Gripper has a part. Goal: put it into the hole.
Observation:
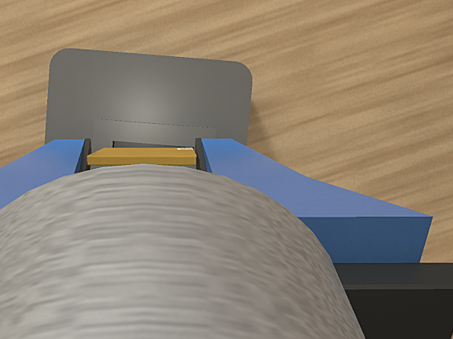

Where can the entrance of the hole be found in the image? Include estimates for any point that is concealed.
[153, 148]
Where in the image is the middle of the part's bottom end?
[148, 151]
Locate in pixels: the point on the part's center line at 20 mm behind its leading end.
[144, 156]
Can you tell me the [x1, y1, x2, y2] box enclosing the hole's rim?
[112, 140, 194, 156]
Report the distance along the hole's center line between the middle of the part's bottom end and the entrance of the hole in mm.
Hard to tell from nearly end-on: probably 2 to 21 mm. A look from the side would help.
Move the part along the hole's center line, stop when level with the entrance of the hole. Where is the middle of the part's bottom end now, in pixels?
[147, 148]
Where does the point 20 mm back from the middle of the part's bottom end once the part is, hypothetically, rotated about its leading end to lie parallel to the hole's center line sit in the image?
[148, 156]
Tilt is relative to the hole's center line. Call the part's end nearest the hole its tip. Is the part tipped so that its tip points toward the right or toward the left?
Its tip points toward the right.
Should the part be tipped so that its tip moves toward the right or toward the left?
Its tip should move toward the left.
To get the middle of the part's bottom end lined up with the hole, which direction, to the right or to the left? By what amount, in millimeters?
1.7 mm right
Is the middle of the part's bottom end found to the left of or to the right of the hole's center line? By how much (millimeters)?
1.7 mm left
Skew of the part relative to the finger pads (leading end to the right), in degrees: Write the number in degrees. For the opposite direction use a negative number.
+3
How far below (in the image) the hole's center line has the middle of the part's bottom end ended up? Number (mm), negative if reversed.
-0.1
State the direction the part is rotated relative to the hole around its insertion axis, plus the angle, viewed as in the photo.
counterclockwise, 5°
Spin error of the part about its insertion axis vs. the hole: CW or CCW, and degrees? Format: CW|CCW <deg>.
CCW 5
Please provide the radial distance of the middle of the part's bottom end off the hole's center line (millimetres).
1.7
